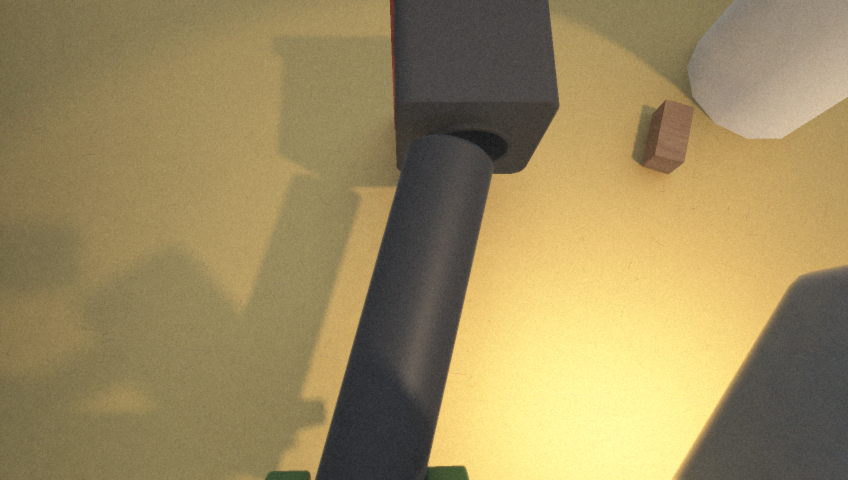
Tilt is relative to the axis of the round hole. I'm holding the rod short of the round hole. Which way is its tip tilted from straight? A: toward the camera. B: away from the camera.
B
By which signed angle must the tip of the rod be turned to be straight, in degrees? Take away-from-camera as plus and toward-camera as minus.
-3°
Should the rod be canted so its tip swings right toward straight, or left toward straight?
Left
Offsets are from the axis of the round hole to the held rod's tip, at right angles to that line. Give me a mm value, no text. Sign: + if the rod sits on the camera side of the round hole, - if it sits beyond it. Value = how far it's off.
17.8
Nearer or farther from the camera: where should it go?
farther
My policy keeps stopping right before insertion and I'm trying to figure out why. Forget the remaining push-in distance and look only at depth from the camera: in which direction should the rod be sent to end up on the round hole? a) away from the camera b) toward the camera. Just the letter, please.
a
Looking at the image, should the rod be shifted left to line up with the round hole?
No
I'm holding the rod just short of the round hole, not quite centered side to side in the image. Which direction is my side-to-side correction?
Rightward.
